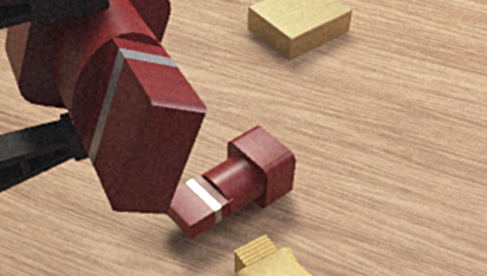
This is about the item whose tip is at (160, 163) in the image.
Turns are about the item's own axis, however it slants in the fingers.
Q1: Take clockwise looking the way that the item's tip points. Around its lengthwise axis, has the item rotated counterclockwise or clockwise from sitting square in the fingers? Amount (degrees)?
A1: Counterclockwise, 26°
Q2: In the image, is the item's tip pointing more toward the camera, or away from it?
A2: Toward
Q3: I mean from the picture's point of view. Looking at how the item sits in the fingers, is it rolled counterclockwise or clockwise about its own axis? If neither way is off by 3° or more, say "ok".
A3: Clockwise
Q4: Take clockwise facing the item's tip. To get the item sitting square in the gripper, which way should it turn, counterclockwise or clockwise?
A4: Counterclockwise
